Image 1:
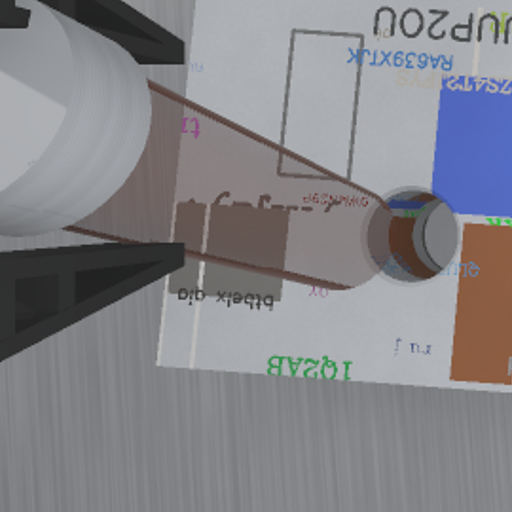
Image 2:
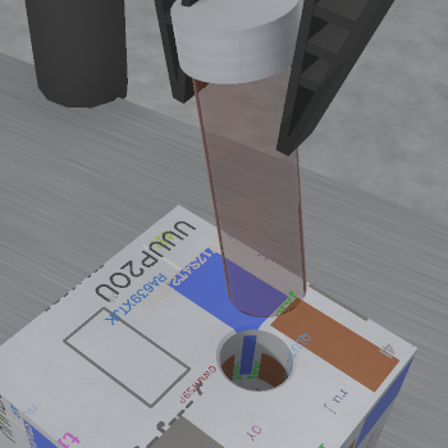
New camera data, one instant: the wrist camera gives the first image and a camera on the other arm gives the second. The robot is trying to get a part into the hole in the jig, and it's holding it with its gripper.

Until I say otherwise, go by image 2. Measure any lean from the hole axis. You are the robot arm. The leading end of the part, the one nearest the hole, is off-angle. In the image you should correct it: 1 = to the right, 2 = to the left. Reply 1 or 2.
2

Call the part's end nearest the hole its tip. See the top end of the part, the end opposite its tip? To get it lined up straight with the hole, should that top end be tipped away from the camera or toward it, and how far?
Toward the camera, 3.9 degrees.

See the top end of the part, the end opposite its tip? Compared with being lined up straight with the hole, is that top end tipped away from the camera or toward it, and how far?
Away from the camera, 3.9 degrees.

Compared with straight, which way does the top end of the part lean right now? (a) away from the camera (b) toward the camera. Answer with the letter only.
a
